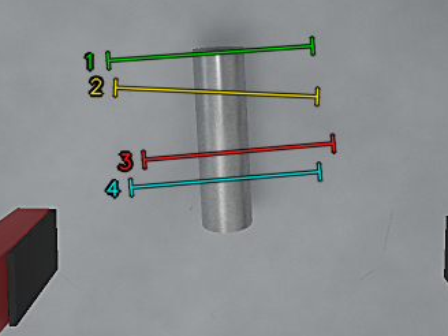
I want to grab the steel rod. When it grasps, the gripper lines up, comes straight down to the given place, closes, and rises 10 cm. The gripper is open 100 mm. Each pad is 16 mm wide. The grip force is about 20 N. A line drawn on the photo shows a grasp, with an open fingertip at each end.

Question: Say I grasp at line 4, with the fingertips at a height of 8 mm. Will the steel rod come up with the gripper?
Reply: Yes
